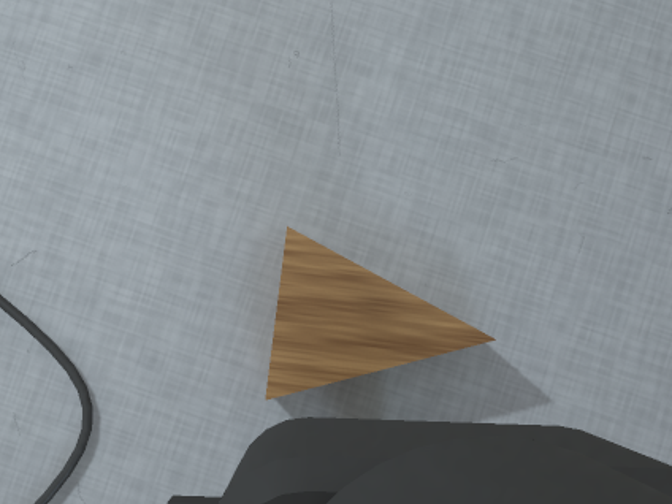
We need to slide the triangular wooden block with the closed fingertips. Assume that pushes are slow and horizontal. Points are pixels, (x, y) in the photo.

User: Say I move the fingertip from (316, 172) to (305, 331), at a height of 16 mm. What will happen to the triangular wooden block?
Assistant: It slides, and turns counterclockwise by about 50° (seen from above).
